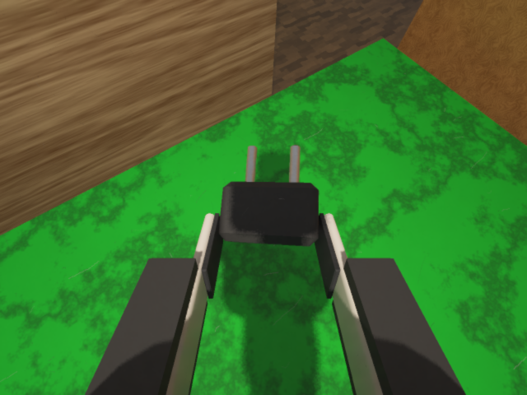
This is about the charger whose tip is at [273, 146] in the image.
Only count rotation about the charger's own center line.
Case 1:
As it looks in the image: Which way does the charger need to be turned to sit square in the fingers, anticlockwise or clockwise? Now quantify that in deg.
9° clockwise
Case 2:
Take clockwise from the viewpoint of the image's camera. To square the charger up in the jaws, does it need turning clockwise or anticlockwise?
Clockwise
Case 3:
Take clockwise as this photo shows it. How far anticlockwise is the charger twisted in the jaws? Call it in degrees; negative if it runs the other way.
9
